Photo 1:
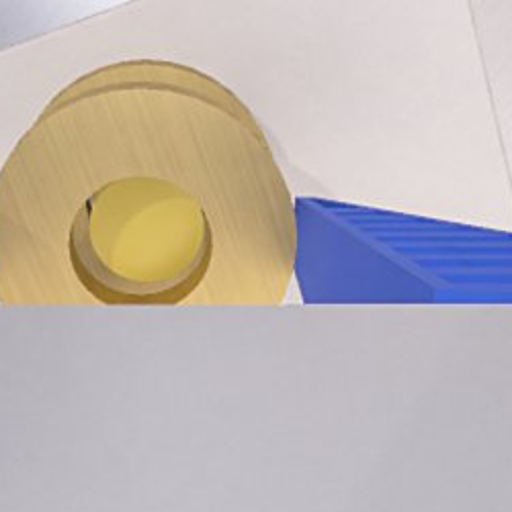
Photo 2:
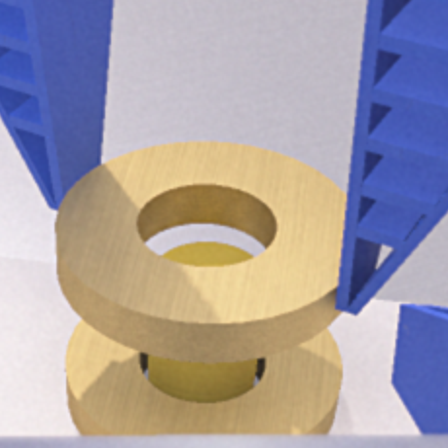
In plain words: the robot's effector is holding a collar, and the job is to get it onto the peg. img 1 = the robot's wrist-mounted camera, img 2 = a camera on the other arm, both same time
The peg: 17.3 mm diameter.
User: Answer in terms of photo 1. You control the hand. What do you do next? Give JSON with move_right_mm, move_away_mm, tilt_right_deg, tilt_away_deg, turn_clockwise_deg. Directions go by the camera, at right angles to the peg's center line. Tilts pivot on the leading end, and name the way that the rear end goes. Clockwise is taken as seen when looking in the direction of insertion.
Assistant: {"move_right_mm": 0.9, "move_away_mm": 0.1, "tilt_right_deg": 0, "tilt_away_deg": 0, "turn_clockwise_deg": 0}
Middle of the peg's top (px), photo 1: (146, 228)
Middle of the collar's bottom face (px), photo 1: (140, 231)
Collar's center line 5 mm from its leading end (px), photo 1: (140, 241)
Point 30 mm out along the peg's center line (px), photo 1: (148, 299)
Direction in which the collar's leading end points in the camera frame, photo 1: [-0.01, -0.35, 0.94]
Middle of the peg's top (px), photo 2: (208, 276)
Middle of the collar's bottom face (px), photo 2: (203, 264)
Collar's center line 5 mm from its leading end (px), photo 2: (205, 237)
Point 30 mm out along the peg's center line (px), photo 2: (221, 97)
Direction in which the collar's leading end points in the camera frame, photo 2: [0.04, 0.70, 0.71]
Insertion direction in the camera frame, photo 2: [0.04, 0.70, 0.71]
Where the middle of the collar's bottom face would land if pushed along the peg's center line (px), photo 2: (203, 273)
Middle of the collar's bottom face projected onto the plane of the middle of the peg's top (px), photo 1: (140, 227)
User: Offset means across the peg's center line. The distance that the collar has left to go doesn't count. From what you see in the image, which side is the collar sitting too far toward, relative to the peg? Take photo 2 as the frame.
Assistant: The left
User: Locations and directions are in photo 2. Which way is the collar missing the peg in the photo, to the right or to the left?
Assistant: It's missing it to the left.
